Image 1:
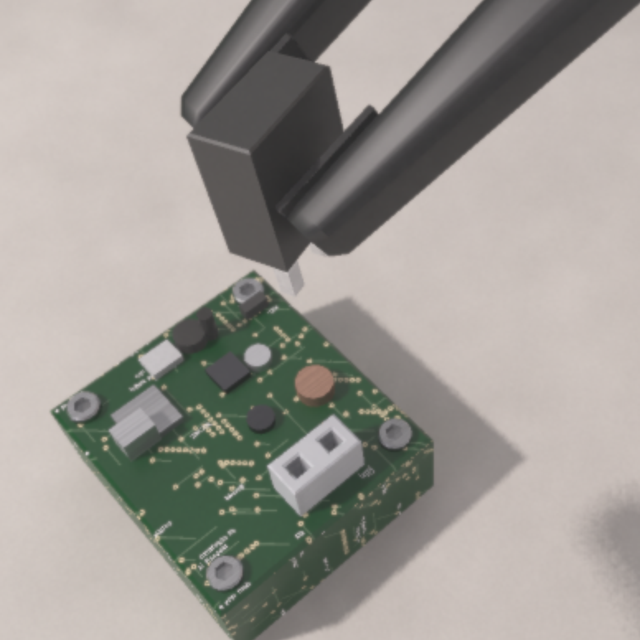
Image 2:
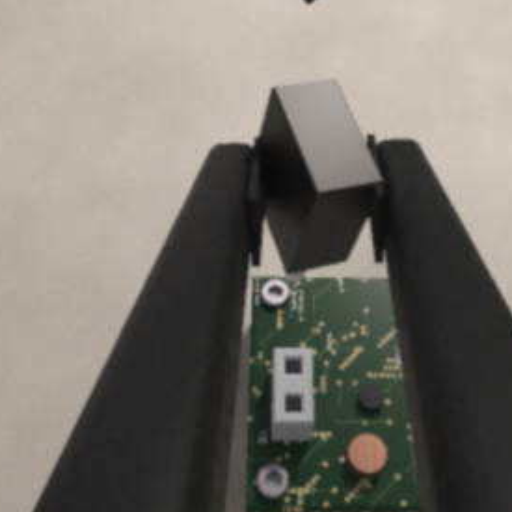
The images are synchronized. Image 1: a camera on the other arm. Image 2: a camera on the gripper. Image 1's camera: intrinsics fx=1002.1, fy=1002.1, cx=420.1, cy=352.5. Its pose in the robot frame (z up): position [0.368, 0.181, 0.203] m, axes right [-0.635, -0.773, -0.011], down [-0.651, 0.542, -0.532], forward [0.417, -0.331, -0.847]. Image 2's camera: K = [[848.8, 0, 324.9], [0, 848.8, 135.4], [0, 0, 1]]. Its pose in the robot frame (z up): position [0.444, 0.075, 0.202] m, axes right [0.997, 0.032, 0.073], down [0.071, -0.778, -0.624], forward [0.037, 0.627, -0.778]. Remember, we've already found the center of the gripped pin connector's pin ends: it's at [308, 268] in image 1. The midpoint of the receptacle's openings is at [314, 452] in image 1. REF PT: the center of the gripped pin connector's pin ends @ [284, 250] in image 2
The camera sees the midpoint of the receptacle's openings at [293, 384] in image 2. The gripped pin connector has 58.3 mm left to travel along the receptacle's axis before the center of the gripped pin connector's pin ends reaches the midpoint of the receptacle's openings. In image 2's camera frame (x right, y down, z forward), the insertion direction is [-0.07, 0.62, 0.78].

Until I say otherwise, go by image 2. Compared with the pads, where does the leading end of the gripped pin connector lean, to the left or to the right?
Left
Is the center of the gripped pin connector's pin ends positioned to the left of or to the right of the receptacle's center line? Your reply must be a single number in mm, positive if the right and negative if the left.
-3.7
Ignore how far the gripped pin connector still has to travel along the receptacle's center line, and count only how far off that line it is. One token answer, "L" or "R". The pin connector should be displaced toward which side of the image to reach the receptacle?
R
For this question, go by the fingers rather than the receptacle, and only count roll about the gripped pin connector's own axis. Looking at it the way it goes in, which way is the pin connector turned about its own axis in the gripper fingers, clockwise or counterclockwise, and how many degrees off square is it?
19.2° counterclockwise
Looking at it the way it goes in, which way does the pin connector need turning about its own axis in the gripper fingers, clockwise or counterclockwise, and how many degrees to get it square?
19.2° clockwise
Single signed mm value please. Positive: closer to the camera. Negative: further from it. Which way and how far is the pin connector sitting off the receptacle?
3.6
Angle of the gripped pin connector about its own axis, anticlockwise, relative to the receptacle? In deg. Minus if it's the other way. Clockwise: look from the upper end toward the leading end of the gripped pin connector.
19.2
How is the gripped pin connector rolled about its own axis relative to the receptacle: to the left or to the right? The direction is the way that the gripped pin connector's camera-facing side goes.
Right
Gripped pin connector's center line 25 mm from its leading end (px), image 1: [266, 124]
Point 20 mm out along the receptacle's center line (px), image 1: [302, 400]
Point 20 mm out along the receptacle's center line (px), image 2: [298, 341]
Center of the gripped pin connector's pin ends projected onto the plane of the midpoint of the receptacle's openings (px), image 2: [273, 399]
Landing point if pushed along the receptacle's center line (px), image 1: [341, 456]
